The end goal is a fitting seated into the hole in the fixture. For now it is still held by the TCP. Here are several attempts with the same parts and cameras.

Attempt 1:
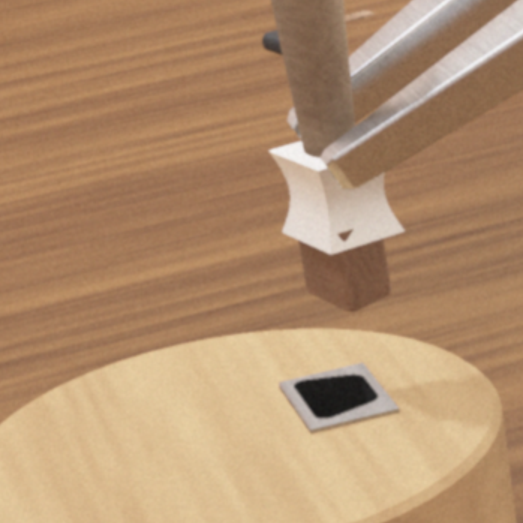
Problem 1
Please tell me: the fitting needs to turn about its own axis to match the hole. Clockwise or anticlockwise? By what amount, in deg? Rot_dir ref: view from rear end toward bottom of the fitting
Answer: clockwise, 14°

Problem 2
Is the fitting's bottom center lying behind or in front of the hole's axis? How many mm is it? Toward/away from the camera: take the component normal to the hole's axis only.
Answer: behind, 1.3 mm

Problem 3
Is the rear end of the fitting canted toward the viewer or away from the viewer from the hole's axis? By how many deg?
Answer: away, 2°
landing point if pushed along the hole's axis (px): x=366, y=386

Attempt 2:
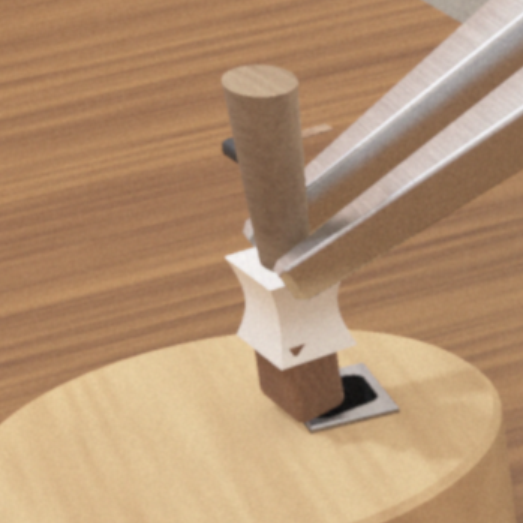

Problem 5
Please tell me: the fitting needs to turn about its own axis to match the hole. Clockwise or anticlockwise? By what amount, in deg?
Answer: clockwise, 11°

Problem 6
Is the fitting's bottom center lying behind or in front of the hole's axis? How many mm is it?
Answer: in front, 3.0 mm

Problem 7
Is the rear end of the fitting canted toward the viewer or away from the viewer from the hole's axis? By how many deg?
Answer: toward, 3°
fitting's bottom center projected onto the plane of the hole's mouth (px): x=306, y=404

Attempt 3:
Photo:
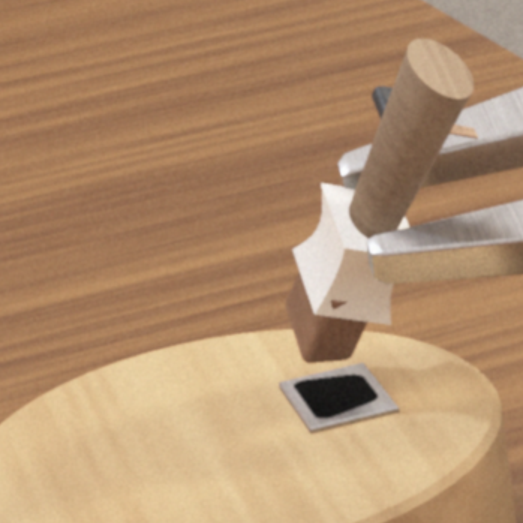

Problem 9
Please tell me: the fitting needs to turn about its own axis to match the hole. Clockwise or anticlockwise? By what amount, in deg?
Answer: 0°

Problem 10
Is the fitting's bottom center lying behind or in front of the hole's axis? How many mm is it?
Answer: behind, 9.8 mm

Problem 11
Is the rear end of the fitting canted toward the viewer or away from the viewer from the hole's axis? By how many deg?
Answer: toward, 17°
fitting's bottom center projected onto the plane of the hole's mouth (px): x=324, y=375

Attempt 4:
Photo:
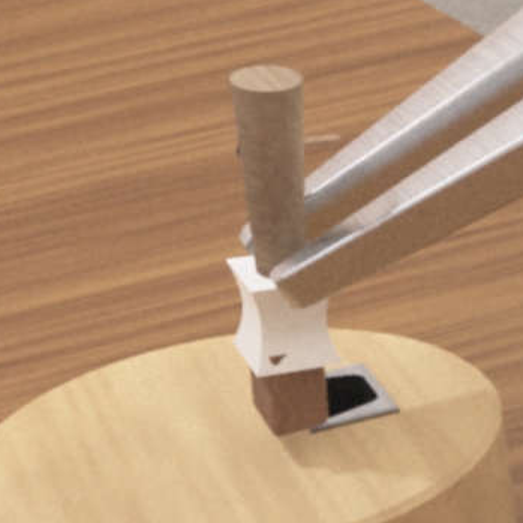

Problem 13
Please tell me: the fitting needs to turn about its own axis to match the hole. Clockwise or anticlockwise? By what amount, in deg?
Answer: 0°

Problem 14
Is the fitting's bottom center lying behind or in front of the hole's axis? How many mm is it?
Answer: in front, 15.3 mm

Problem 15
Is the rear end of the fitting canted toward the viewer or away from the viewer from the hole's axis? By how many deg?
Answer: away, 2°
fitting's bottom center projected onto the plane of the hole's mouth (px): x=295, y=434

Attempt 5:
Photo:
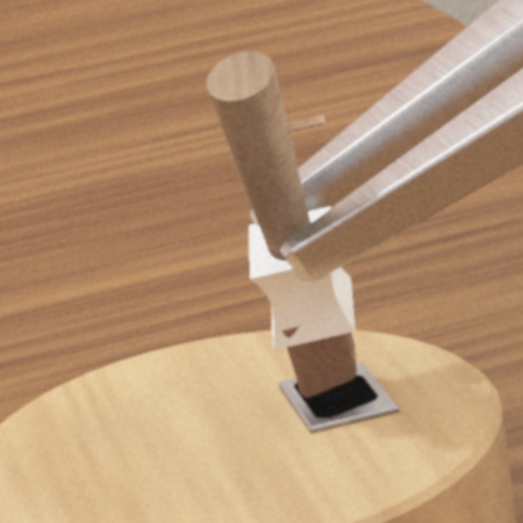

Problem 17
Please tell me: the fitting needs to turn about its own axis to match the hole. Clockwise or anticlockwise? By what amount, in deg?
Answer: anticlockwise, 15°

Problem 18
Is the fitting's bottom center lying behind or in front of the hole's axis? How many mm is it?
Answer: behind, 4.3 mm

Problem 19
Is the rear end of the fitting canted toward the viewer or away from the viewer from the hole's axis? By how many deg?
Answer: toward, 10°
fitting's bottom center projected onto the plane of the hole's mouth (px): x=331, y=385
